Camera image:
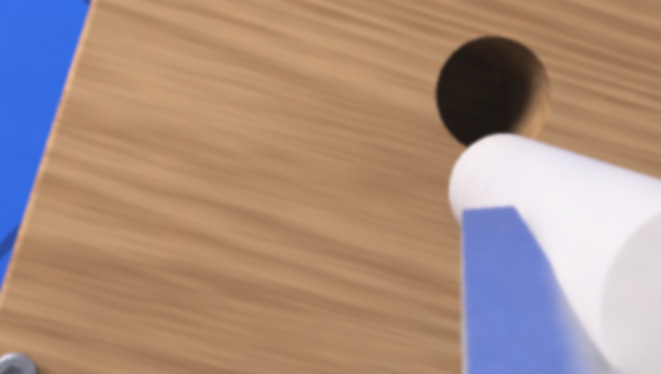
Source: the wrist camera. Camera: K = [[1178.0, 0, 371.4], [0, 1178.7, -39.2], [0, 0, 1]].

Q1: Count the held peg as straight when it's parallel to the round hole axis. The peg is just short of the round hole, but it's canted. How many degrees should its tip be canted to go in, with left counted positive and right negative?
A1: +2°

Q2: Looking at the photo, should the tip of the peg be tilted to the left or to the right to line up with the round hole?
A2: To the left.

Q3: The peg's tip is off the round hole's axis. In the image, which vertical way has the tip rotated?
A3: Up

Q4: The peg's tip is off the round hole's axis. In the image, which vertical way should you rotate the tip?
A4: Down

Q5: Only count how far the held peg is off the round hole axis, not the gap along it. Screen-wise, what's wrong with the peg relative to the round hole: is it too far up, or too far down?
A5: It's too far down on the screen.

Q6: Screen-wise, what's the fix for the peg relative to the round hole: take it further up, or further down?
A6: Take it further up on the screen.

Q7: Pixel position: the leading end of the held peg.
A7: (505, 191)

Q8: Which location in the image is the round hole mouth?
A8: (493, 94)

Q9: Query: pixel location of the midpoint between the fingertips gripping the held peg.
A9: (592, 258)

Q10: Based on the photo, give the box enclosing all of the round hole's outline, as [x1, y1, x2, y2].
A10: [436, 36, 551, 154]

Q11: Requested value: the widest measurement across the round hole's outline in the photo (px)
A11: 119 px

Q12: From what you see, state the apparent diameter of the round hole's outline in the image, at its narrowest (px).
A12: 115 px

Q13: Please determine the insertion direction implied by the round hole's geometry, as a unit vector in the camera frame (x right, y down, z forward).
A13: [-0.10, 0.12, 0.99]

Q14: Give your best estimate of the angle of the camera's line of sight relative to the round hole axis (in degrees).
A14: 11°

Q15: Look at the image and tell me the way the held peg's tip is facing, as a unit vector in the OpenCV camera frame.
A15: [-0.06, 0.09, 0.99]

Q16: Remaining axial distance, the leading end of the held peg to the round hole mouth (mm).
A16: Hard to tell when looking along the axis: roughly 0 to 16 mm. A side view would settle it.

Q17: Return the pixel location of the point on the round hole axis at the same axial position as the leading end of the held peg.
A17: (513, 94)

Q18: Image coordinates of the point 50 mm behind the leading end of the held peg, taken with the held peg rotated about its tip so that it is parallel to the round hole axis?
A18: (621, 231)

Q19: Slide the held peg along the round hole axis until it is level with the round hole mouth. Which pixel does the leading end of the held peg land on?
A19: (486, 185)
